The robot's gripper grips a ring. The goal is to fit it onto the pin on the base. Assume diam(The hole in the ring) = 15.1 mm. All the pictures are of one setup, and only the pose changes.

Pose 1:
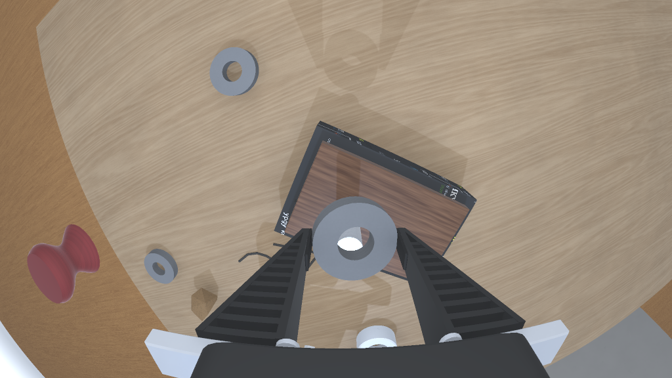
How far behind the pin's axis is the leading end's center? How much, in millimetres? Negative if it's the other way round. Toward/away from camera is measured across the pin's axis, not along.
-15
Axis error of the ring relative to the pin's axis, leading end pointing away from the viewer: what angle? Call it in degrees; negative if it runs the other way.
3
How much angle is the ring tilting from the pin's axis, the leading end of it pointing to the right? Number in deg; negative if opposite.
-8
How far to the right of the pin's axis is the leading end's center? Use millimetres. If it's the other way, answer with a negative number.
2

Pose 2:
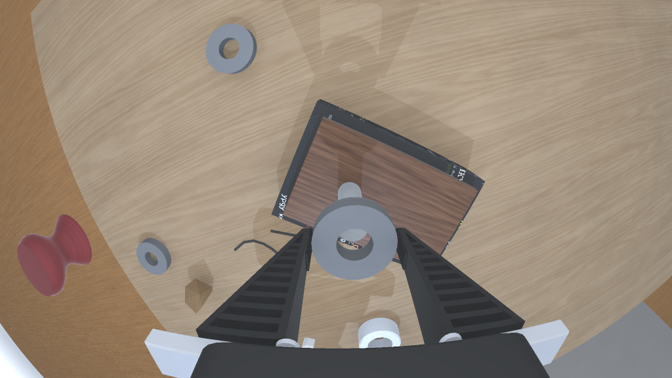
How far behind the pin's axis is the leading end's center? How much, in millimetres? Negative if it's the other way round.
0
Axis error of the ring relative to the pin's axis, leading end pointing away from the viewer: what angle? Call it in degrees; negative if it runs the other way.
0
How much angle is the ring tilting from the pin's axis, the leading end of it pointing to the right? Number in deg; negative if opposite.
0
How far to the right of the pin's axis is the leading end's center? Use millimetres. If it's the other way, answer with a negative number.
0

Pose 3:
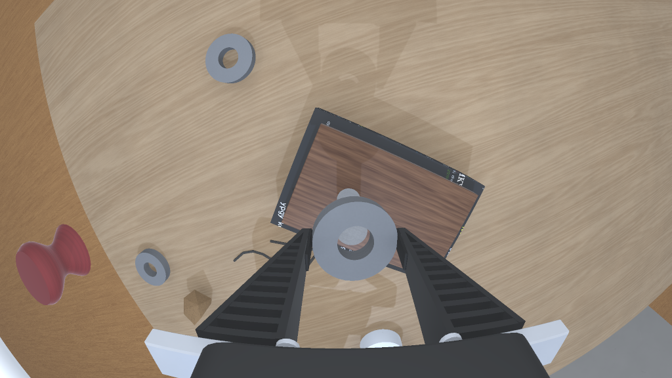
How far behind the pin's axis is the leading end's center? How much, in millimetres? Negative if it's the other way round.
0
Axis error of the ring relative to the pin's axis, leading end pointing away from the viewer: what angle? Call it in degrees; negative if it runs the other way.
2
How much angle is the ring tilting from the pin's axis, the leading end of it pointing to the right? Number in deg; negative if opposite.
-6
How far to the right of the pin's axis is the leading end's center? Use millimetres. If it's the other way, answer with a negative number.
0

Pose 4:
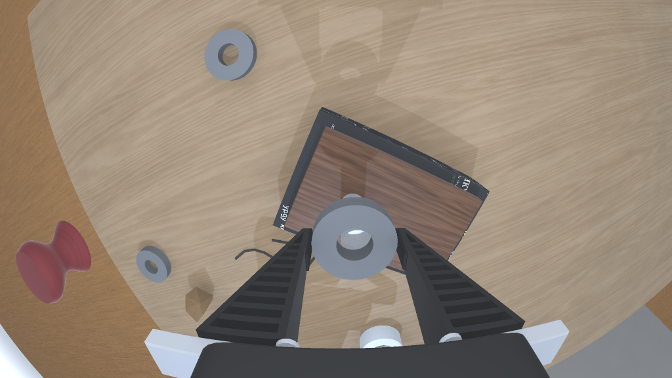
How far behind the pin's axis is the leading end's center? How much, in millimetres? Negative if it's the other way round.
-5
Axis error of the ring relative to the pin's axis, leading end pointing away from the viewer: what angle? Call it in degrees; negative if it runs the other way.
0
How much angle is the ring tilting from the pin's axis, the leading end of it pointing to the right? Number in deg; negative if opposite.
0
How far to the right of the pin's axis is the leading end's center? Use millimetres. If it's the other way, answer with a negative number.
-1
